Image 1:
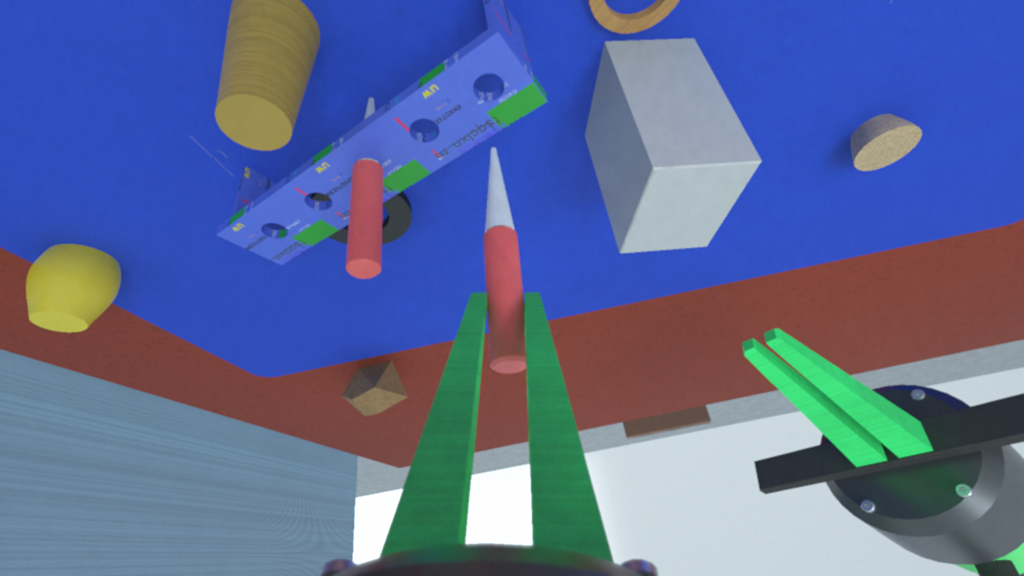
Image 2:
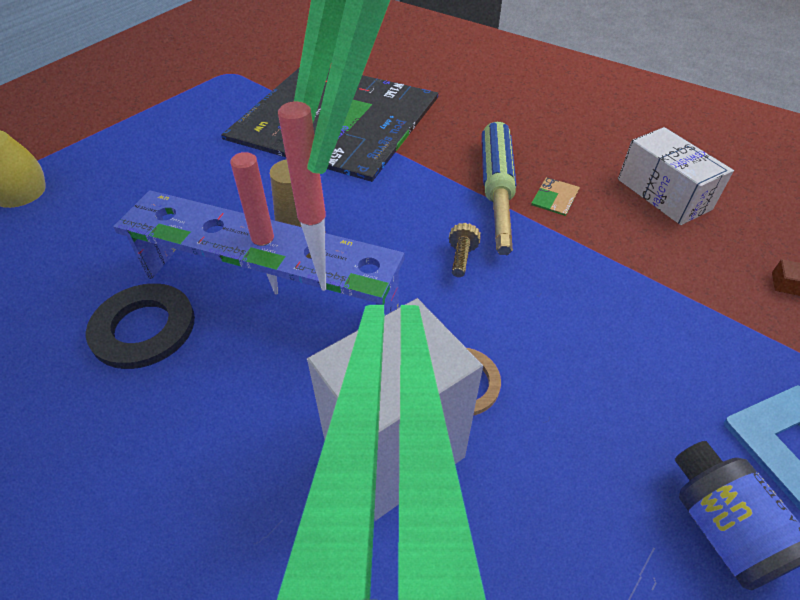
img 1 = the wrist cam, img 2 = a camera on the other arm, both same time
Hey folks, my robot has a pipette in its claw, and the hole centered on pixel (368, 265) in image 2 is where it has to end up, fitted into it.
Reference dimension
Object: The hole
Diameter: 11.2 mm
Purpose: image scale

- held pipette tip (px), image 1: (493, 149)
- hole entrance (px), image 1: (488, 87)
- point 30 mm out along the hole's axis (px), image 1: (498, 147)
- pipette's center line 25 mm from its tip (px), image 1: (497, 196)
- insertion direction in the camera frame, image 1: [-0.12, -0.85, 0.52]
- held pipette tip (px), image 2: (323, 288)
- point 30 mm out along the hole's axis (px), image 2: (366, 219)
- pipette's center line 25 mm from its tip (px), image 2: (317, 249)
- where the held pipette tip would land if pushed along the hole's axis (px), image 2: (324, 290)
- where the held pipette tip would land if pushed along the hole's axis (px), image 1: (493, 147)
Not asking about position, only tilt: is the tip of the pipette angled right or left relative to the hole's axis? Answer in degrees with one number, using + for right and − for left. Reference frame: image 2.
1
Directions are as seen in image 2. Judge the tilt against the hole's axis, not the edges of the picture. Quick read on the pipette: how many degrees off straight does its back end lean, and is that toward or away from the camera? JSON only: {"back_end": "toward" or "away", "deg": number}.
{"back_end": "away", "deg": 3}
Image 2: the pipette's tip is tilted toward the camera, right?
yes
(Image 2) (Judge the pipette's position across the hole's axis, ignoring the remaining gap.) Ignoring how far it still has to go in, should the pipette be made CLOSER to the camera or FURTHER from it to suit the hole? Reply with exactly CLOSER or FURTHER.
FURTHER
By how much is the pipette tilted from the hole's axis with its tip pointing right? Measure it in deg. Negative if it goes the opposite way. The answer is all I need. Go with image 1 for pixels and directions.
3
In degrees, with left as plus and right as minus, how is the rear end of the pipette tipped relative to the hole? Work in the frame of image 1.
+3°
